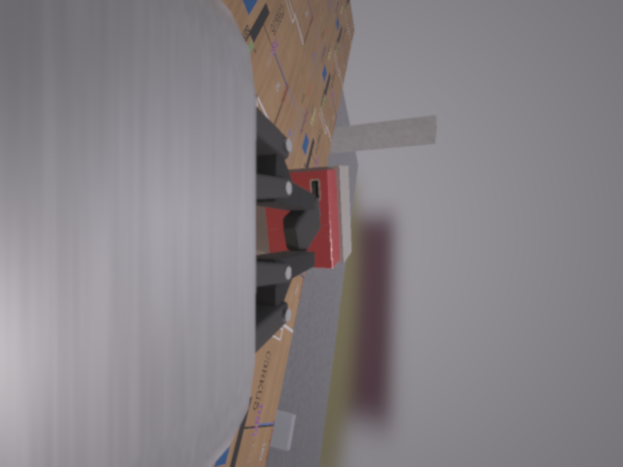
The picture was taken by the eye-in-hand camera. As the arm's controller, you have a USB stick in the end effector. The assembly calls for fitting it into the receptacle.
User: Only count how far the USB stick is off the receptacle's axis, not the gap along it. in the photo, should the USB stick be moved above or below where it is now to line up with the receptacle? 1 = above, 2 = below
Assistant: 1
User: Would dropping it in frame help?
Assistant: No
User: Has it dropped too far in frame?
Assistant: Yes
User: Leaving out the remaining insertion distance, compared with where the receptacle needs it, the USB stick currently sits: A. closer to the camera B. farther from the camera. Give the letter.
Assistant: A
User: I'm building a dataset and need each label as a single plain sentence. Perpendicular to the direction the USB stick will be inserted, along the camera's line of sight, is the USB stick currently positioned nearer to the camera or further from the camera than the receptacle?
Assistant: It is positioned nearer to the camera.
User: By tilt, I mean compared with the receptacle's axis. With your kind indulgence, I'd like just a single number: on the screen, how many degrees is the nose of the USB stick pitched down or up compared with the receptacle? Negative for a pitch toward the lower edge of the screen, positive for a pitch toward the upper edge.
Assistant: +13°
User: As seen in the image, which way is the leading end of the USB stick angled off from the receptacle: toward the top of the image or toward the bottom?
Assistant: top
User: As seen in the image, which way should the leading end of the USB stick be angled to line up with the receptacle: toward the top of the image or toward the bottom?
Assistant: bottom
